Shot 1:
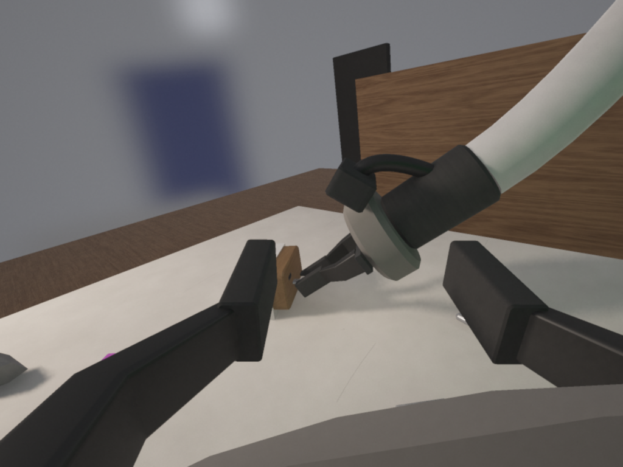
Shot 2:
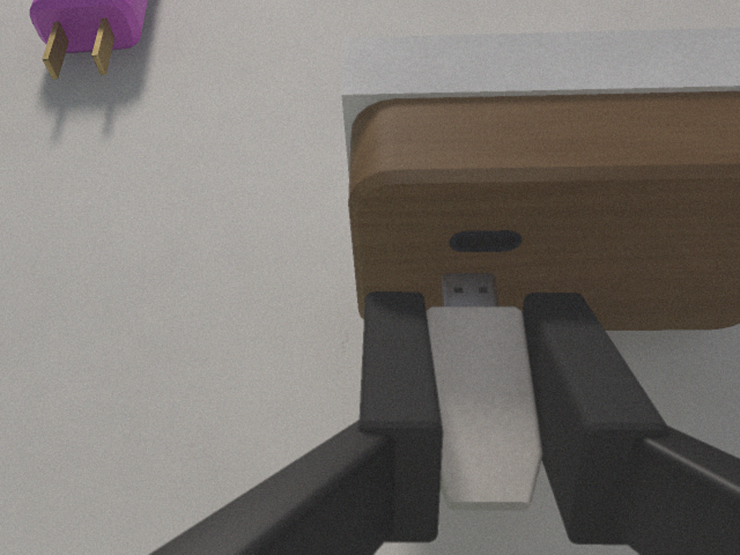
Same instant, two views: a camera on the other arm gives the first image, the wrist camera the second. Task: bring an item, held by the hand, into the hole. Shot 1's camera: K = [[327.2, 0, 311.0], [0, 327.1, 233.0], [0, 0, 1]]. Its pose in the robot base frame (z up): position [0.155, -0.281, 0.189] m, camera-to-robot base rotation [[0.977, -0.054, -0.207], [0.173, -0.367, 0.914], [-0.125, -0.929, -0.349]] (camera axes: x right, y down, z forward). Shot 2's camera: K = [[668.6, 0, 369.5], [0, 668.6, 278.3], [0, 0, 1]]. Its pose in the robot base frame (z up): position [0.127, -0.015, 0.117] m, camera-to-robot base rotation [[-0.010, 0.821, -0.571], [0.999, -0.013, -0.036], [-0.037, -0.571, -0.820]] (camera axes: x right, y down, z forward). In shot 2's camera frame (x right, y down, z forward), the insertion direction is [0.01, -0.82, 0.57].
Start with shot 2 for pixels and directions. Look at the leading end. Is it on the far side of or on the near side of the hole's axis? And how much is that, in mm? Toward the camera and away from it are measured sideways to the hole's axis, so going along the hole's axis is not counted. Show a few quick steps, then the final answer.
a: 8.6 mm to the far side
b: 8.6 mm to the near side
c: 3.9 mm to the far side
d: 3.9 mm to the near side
Shot 2: leading end at [468, 276], hole at [485, 241]
Shot 1: leading end at [293, 281], hole at [289, 276]
Let g be the gap along the axis, d the offset away from shot 2's camera, and s the offset to the right in shot 2
s ≈ -3.1 mm
In shot 2 it looks 5.1 mm out along the axis: 0.79 g + 0.61 d + 0.01 s = 5.1
In shot 1 it looks 5.0 mm across the axis (down is positive): 0.8 d - 0.6 s = 5.0
Solving: g = 3.5 mm, d = 3.9 mm
So: c
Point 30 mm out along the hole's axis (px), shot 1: [319, 275]
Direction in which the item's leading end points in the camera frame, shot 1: [-0.98, 0.06, 0.21]
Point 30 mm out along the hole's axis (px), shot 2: [506, 429]
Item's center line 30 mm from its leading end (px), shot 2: [485, 468]
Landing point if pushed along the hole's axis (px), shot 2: [466, 258]
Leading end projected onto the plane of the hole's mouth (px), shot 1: [289, 281]

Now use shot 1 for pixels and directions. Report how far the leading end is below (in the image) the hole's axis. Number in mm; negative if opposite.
5.0

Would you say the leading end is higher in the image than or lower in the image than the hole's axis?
Lower
